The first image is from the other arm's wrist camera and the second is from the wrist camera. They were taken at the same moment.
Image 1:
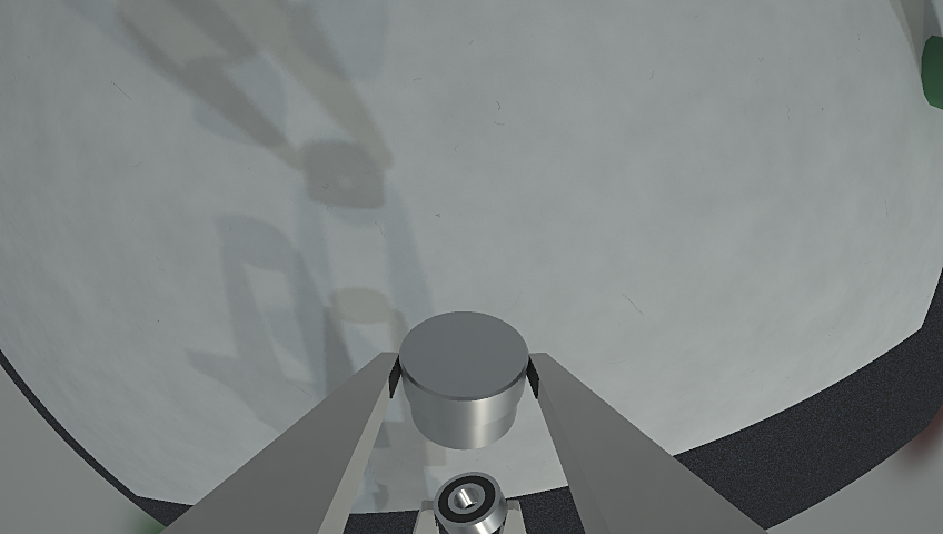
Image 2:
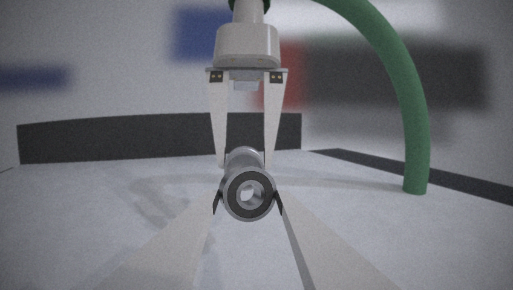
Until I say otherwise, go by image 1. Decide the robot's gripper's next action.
Swing the held ball bearing's back end 18 degrees left and 10 degrees away from the camera, pivoting on its leading end. Move the held ball bearing 1.4 mm left and 5.9 mm away from the camera. Then slide it straight in.
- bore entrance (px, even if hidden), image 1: [463, 406]
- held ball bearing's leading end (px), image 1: [466, 498]
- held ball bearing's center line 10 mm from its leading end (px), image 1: [472, 508]
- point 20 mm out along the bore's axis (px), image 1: [463, 434]
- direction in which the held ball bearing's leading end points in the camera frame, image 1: [-0.30, -0.89, -0.34]
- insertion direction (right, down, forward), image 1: [0.01, -0.86, -0.52]
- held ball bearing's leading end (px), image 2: [244, 191]
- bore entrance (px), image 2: [244, 172]
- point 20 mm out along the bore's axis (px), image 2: [243, 177]
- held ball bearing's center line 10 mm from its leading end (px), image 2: [248, 193]
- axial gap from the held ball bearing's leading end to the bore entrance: 71.1 mm
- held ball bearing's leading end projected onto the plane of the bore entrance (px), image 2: [245, 166]
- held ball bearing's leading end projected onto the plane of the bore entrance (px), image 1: [467, 418]

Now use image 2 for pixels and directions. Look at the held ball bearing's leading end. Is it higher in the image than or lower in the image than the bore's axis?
higher

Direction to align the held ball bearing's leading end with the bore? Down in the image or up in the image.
down
